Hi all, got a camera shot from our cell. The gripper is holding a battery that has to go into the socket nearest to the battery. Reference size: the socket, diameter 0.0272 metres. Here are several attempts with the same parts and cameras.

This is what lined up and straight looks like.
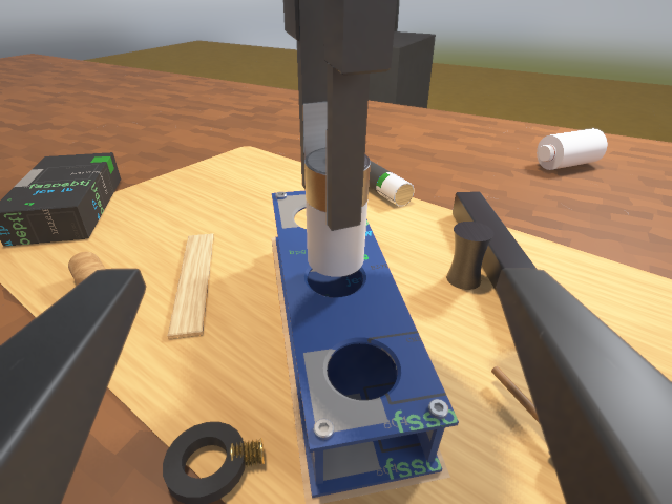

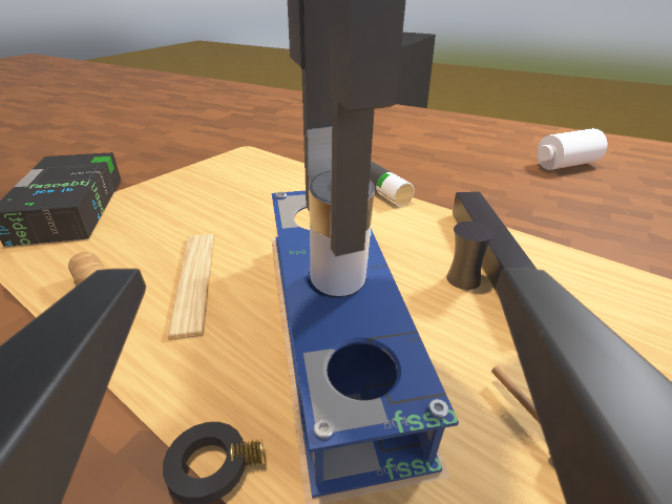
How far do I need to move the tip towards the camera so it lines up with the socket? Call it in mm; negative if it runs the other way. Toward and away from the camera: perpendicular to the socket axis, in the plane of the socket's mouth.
-2.7
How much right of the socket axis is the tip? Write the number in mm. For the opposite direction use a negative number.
1.3

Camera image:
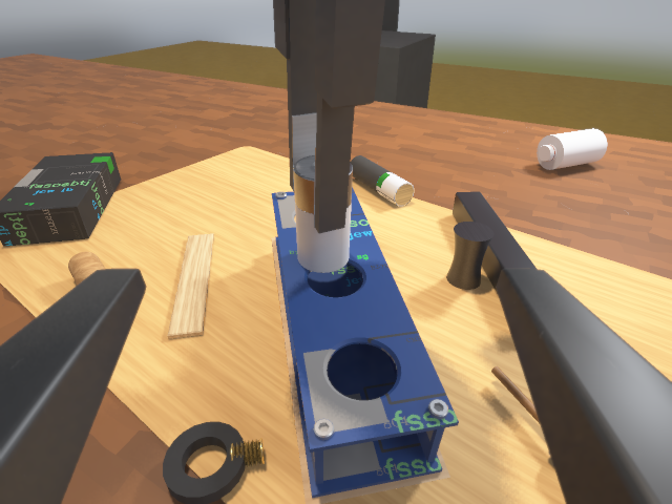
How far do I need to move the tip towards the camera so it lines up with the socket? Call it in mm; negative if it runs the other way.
14.8
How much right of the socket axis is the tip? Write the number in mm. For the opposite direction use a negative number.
-6.0

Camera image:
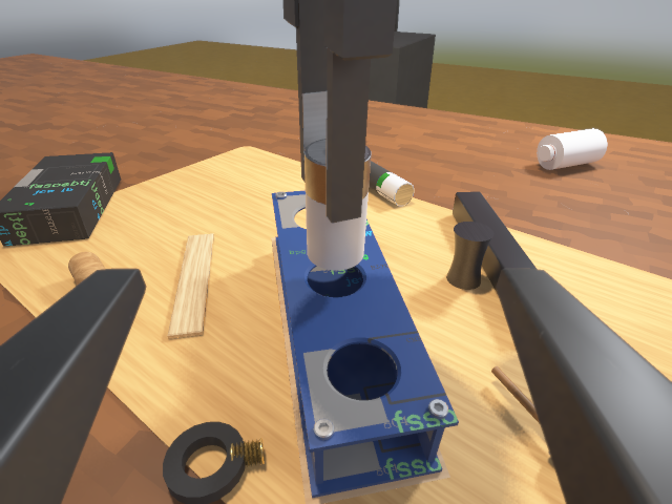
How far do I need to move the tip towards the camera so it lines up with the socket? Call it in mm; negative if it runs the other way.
-0.4
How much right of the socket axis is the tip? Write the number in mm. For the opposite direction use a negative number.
-0.2

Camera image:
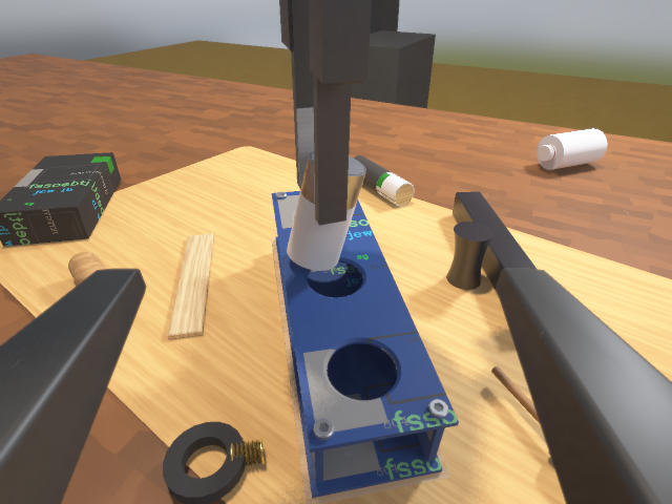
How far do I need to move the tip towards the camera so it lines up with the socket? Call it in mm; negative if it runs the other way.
11.7
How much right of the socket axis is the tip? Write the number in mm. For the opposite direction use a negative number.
-11.1

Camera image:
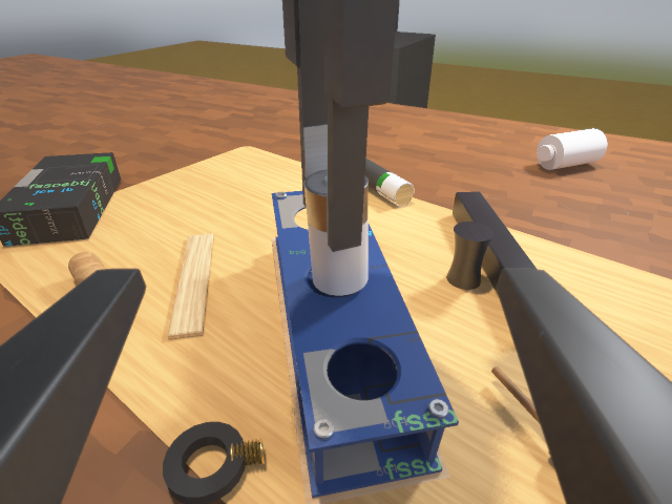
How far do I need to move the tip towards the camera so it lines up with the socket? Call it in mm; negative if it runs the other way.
-3.6
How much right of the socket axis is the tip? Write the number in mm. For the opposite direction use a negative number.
2.4

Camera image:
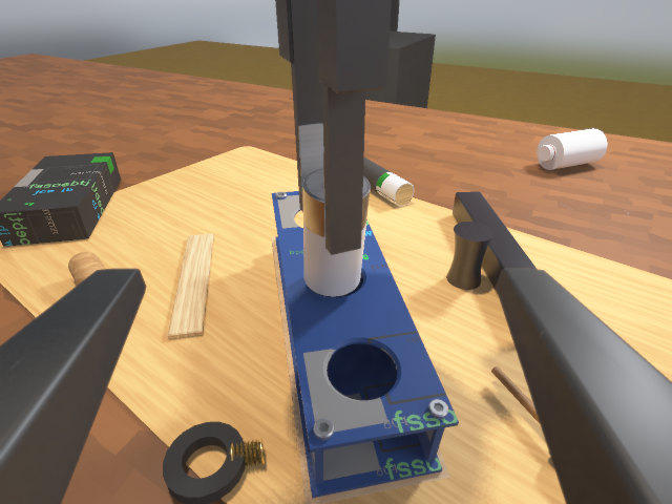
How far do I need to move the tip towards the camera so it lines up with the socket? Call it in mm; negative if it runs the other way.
-6.0
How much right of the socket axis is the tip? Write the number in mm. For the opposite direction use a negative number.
-1.5
